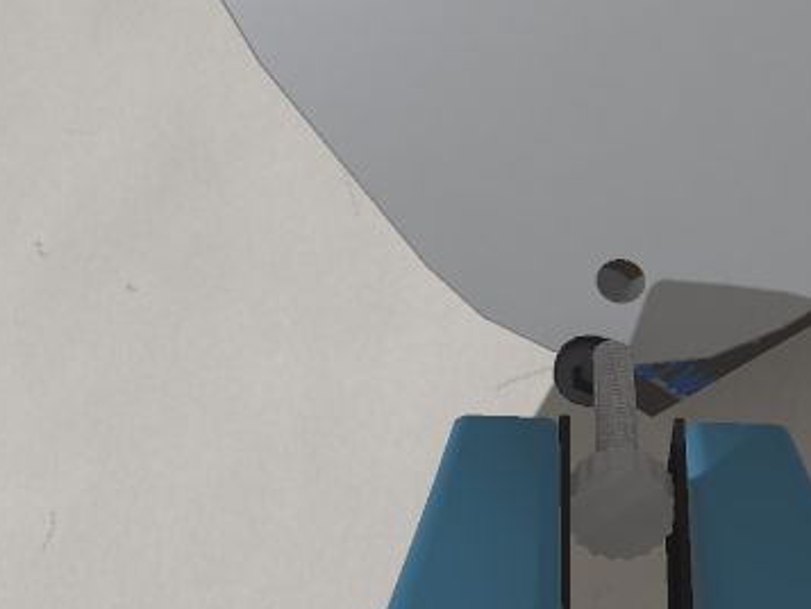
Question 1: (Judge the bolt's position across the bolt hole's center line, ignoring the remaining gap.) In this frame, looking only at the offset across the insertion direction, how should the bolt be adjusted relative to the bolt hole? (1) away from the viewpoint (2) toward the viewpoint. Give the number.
2
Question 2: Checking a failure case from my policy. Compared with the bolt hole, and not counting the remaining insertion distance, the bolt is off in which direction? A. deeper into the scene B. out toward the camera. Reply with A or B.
A
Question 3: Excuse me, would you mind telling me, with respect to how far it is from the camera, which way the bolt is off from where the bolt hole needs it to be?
Too far from the camera
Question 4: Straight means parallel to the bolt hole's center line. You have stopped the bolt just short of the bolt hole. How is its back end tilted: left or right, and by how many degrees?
Right, 6.1°
